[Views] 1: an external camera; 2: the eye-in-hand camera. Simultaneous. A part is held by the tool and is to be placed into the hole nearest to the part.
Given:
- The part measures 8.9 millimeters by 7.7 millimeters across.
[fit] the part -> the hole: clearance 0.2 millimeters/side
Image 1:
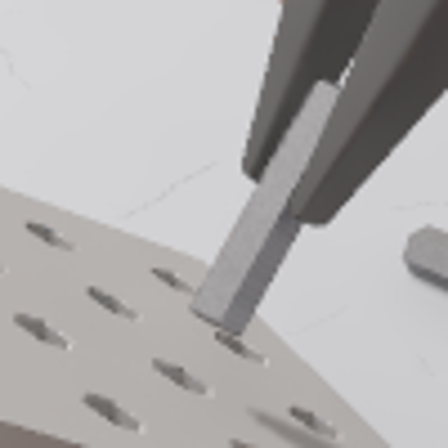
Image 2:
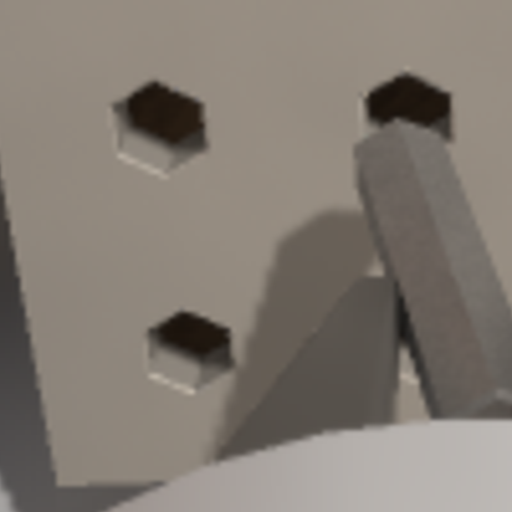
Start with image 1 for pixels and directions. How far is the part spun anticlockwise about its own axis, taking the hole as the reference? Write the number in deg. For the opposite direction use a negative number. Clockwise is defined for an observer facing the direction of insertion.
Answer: 0

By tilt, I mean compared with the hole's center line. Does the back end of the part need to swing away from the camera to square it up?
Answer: No

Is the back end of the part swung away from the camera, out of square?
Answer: Yes

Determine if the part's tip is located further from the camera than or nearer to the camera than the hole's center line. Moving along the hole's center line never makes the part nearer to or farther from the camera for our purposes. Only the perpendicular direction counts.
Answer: Nearer

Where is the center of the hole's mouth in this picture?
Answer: [183, 378]

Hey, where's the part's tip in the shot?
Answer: [213, 324]

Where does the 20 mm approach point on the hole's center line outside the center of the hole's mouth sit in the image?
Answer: [252, 252]

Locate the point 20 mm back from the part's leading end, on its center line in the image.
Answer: [284, 196]

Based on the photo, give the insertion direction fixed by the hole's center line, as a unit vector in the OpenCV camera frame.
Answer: [-0.46, 0.86, 0.20]

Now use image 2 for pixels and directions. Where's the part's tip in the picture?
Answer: [397, 157]

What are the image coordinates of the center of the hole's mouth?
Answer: [407, 120]

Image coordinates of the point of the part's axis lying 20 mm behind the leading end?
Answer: [447, 297]

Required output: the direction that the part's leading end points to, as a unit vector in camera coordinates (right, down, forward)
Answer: [-0.25, -0.60, 0.76]

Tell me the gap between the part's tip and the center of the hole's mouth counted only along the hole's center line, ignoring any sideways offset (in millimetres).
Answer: 8.8 mm

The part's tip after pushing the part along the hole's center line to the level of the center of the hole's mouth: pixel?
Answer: [399, 116]

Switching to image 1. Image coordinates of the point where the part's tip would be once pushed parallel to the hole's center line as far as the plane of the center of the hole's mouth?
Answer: [183, 379]

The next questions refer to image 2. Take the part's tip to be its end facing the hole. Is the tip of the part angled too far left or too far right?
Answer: Too far left

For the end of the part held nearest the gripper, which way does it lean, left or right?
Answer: right
